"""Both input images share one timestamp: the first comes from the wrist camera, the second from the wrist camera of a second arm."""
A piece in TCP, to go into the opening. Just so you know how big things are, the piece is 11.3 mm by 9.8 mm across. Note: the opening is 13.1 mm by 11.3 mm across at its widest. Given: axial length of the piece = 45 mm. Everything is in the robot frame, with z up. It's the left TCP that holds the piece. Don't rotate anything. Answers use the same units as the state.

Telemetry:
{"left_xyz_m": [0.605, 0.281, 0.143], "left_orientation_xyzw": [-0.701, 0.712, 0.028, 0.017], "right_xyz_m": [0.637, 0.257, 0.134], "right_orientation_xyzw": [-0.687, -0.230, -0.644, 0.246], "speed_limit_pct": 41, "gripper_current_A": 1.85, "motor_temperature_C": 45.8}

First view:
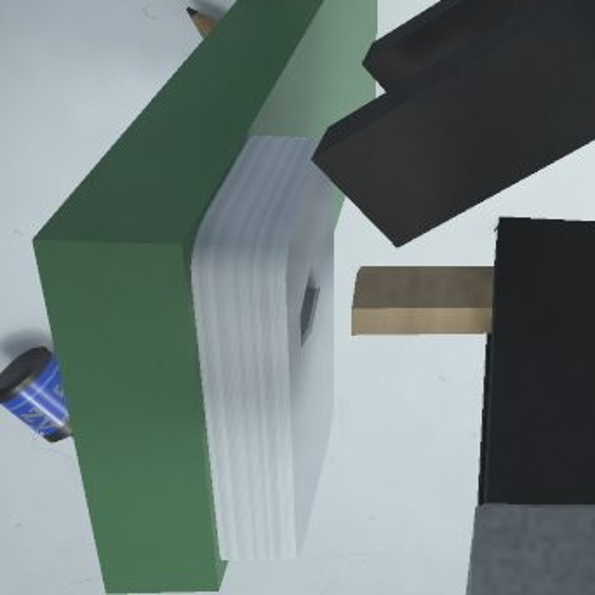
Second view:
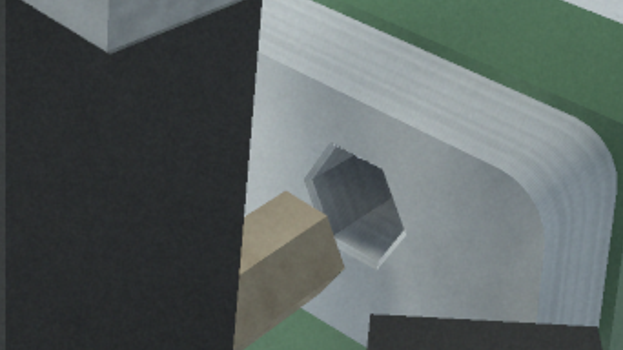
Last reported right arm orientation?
[-0.687, -0.230, -0.644, 0.246]
